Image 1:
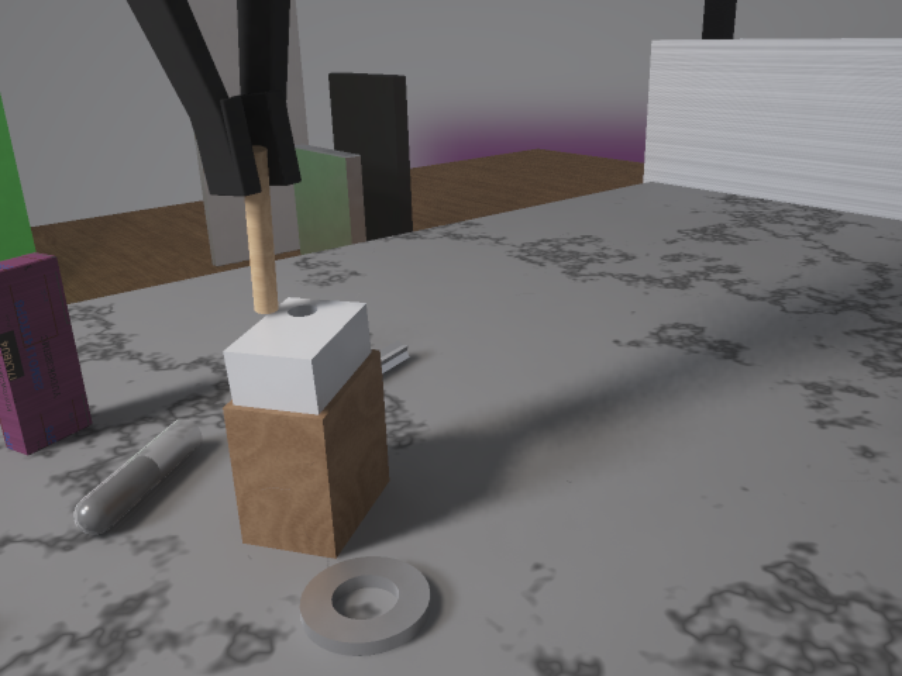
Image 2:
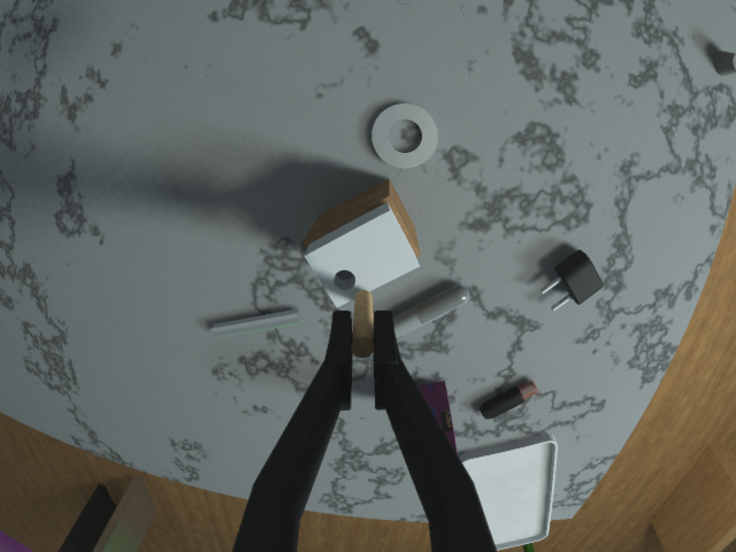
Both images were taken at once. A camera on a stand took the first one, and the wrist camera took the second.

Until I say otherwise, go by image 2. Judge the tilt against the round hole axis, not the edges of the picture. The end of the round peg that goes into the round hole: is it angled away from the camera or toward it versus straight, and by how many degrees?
Away from the camera, 7°
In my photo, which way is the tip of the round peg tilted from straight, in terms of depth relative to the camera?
Away from the camera
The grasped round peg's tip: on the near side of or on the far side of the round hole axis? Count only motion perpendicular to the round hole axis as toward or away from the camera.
far side
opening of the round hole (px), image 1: [302, 310]
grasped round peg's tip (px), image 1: [266, 308]
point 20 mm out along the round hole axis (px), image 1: [295, 260]
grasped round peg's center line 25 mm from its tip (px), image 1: [261, 247]
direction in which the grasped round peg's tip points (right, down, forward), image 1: [-0.04, 0.87, 0.49]
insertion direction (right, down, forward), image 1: [0.05, 0.90, 0.43]
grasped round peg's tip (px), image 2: [363, 297]
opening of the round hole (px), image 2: [344, 280]
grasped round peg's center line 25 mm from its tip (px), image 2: [363, 314]
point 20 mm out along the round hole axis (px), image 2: [342, 296]
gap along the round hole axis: 1.7 mm
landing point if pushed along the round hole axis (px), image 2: [363, 296]
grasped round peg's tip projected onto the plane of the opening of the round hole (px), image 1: [267, 312]
